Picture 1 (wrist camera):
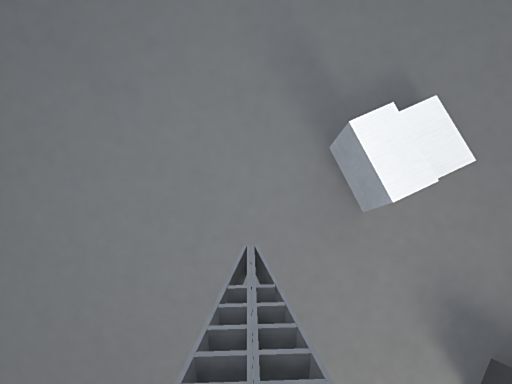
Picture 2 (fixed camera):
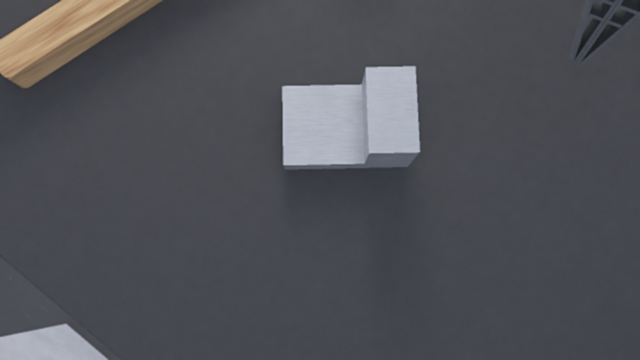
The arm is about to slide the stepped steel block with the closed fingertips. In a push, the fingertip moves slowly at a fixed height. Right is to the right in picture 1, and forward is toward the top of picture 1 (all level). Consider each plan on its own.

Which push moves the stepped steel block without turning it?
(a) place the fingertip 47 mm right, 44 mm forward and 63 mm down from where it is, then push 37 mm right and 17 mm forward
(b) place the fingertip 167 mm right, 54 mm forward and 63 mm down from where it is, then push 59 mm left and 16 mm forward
(a)

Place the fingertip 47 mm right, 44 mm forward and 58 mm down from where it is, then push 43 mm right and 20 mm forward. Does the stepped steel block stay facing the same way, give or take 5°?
Yes

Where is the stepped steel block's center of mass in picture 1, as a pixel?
(392, 155)

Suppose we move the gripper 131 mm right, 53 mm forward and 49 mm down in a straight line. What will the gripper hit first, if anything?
The stepped steel block

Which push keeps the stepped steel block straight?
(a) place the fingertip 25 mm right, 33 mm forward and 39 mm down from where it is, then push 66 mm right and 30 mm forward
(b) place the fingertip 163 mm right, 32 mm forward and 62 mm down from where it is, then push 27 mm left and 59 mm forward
(a)
